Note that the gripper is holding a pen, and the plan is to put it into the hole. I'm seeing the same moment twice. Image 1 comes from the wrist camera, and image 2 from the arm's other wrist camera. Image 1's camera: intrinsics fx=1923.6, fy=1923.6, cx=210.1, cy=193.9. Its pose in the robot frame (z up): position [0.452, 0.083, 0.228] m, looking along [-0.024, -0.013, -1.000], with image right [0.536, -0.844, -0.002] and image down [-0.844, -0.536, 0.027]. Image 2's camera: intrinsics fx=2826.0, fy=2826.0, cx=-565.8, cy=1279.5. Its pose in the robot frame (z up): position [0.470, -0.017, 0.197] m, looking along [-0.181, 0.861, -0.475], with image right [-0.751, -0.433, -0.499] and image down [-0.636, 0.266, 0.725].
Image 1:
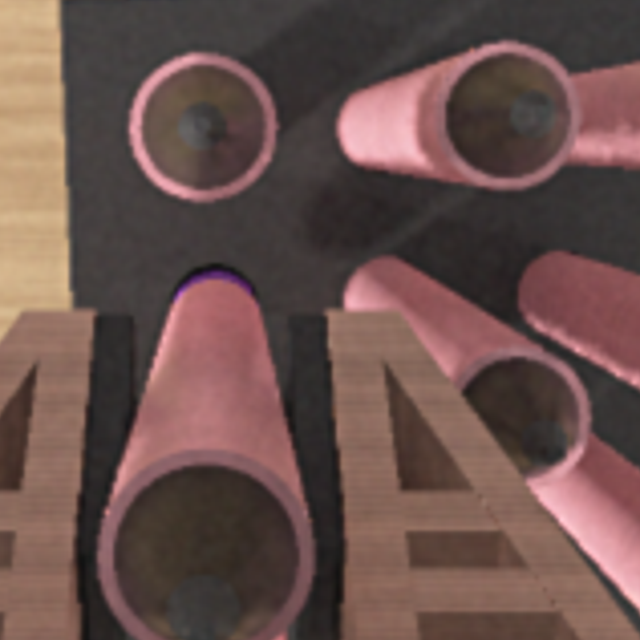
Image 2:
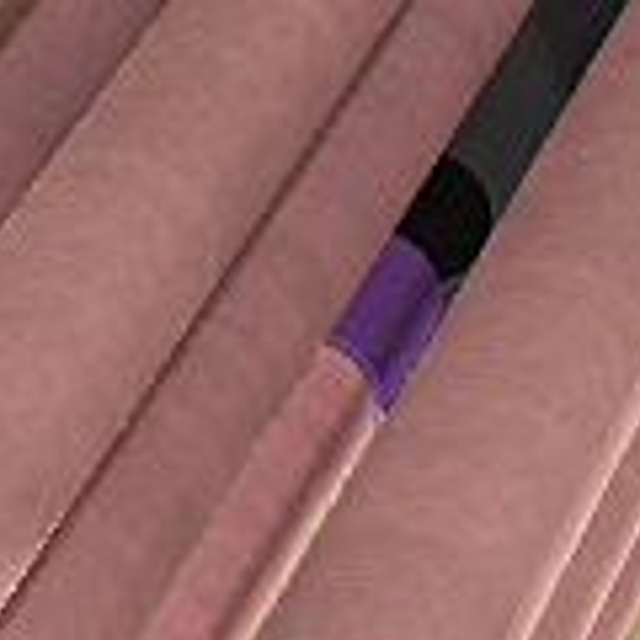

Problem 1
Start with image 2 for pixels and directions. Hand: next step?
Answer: It's lined up and straight, so guide it straight in.
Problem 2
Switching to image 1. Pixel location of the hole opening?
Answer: (214, 308)
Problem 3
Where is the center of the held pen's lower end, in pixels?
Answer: (215, 314)
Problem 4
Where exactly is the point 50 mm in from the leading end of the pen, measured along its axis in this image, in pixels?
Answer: (212, 386)
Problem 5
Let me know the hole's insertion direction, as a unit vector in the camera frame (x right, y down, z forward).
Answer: [0.00, -0.03, 1.00]
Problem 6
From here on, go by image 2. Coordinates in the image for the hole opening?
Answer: (417, 217)
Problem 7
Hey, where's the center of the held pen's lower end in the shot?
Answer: (376, 283)
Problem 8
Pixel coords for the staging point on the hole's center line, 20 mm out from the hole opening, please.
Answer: (283, 436)
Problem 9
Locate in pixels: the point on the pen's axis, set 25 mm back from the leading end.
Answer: (196, 574)
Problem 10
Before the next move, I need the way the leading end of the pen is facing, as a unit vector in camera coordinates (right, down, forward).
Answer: [0.50, -0.72, 0.47]
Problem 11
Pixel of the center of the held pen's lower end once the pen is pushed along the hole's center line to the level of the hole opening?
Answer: (418, 215)
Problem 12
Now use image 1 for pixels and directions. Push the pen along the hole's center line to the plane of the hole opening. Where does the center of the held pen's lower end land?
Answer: (215, 308)
